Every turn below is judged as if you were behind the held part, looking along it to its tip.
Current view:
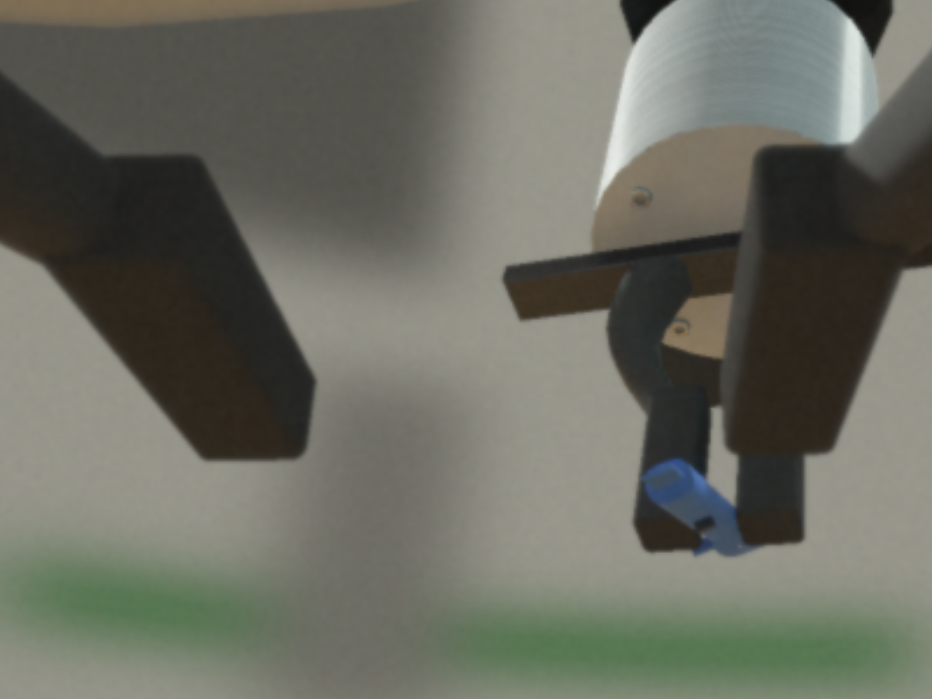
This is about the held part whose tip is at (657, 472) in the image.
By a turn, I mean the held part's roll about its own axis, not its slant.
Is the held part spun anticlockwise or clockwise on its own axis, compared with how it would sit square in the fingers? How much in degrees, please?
18.0° clockwise
